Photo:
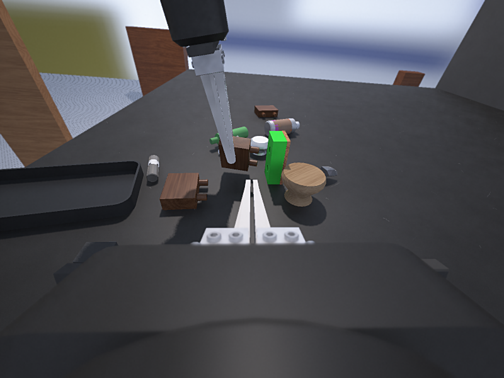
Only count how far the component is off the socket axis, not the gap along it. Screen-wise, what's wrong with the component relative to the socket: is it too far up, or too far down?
It's too far up on the screen.
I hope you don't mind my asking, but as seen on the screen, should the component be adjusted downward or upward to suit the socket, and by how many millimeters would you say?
Downward, 3 mm
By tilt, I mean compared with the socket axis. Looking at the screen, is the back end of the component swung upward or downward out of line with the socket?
upward
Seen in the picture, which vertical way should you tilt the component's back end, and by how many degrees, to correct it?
Down, 8°
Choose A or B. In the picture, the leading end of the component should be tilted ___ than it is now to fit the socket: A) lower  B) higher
B
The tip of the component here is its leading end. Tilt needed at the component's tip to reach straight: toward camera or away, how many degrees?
Away, 9°
